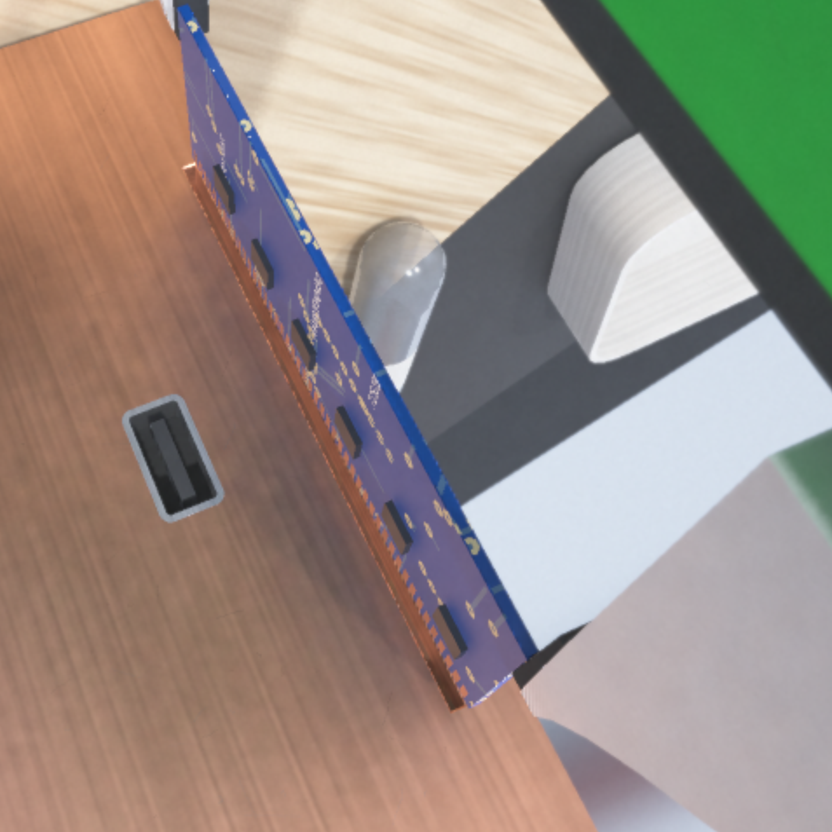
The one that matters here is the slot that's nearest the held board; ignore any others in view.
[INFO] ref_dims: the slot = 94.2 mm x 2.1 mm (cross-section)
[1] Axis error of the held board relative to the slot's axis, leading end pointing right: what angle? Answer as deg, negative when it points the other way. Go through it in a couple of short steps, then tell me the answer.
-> Leading end at (317, 396)
30 mm back along its center line: (327, 300)
If it were straight, that would be at (335, 298)
The difference has a component of 7.3 px left
At about 8.2 px/mm, that's 7.3 / 8.2 = 0.9 mm
Its tail end leans asin(0.9 / 30) = 2° that way, so its leading end points right
=> 2
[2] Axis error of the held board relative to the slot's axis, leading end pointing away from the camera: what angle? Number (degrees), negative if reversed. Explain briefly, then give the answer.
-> If it were straight, the held board would be seen about 24° from end-on
It's seen about 23° from end-on
Its tail end leans 24 - 23 = 1° towards the camera, so its leading end points away from the camera
=> 1
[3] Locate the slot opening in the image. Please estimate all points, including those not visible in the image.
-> (306, 403)
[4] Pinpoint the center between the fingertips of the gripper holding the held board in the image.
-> (337, 304)
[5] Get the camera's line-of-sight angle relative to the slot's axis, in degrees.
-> 24
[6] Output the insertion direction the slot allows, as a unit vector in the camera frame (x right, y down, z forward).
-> [0.01, 0.47, 0.88]
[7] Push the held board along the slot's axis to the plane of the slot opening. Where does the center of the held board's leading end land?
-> (315, 406)
